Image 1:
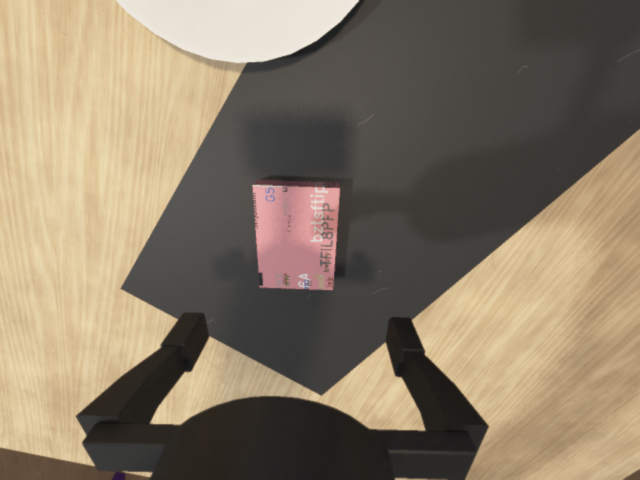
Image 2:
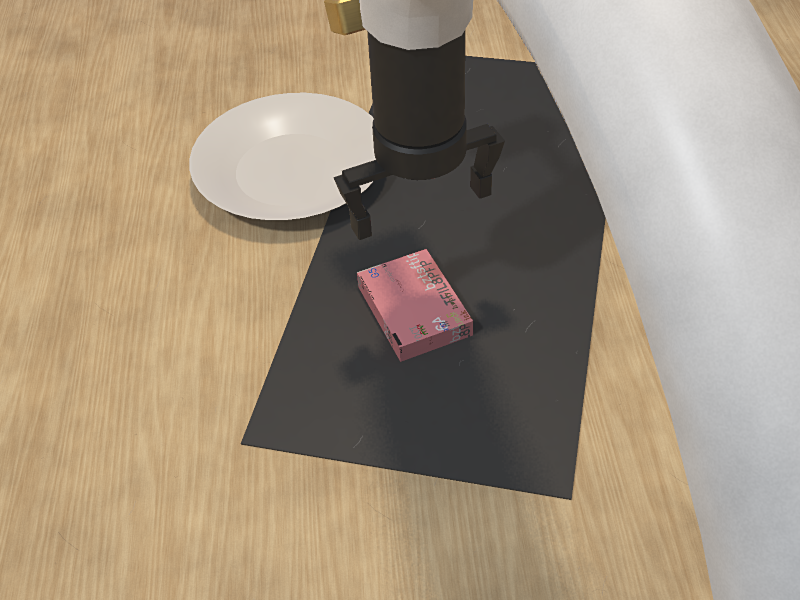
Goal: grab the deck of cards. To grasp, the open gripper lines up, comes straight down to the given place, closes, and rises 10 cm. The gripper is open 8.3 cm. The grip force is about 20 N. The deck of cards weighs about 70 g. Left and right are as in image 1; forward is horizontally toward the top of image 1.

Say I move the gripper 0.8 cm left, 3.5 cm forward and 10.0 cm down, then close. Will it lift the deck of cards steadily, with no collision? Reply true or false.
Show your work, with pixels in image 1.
Open fingertips: (241, 194) and (351, 196)
Their height above the table: 0.4 cm
Way in: clear.
The fingers overlap it by 1.3 cm from their tips.
Width at the pads: 5.9 cm
Once gripped, the pads press on it head-on.
Weight: about 70 g
Center of mass: (297, 237), 3.3 cm horizontally from the middle of where it's gripped
The pads can hold that.
Answer: true
